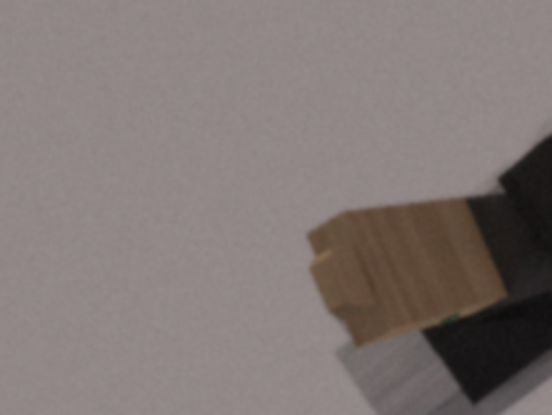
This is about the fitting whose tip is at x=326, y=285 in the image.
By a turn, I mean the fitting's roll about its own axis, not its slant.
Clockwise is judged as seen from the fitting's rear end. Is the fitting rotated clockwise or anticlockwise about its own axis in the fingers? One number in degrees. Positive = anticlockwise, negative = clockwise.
11.2
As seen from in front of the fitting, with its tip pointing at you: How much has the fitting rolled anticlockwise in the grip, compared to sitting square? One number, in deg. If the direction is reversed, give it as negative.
-11.2
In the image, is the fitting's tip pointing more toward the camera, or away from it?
toward
